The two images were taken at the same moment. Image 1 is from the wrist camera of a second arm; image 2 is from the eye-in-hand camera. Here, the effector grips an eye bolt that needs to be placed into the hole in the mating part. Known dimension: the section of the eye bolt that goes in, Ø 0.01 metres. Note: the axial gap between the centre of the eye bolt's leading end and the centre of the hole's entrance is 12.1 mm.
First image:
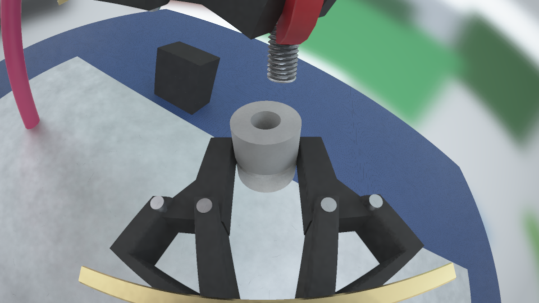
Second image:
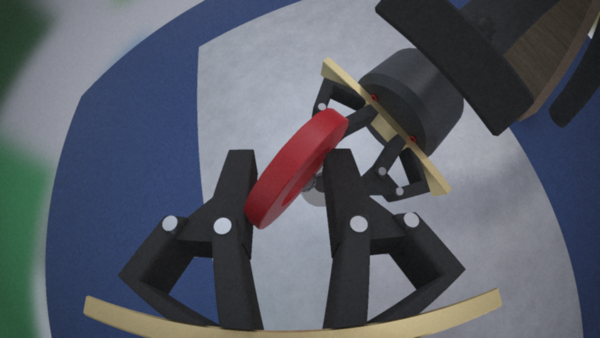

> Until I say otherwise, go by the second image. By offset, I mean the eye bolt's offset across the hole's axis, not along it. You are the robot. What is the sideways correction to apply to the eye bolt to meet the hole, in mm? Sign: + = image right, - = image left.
+9.2 mm
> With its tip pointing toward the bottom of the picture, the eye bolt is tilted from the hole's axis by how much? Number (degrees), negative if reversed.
-1
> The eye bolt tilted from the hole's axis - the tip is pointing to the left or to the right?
Right
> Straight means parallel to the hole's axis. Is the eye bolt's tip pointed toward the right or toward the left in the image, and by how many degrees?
Toward the right, 4°
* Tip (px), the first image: (281, 77)
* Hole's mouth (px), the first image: (265, 119)
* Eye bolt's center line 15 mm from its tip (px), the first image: (284, 34)
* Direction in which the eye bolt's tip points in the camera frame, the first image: [-0.03, 0.74, 0.67]
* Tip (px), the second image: (304, 181)
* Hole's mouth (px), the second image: (323, 182)
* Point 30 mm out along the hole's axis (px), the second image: (330, 173)
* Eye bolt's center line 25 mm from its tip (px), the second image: (300, 174)
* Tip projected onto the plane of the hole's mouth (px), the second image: (304, 184)
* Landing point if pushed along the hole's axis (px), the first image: (280, 107)
